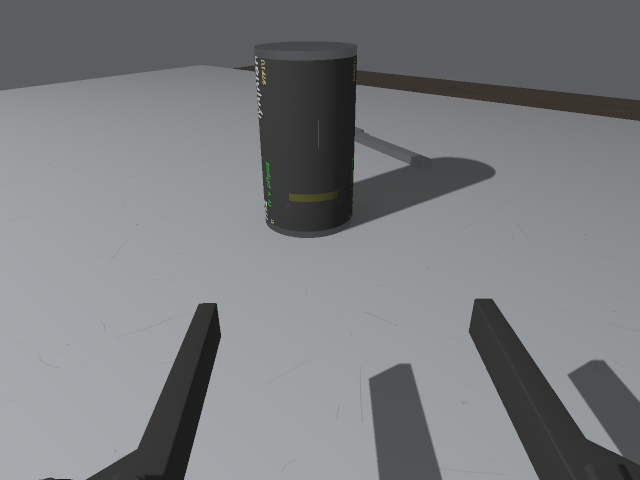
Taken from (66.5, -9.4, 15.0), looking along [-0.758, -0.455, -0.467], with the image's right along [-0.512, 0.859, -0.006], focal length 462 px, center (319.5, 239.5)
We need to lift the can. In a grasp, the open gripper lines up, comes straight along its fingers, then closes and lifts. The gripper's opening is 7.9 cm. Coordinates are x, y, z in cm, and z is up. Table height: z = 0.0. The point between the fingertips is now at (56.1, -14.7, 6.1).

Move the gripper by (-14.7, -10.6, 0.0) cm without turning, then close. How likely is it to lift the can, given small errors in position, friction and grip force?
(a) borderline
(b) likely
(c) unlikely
c

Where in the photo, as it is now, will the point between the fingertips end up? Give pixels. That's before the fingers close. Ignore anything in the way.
(307, 149)

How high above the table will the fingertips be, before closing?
6.1 cm
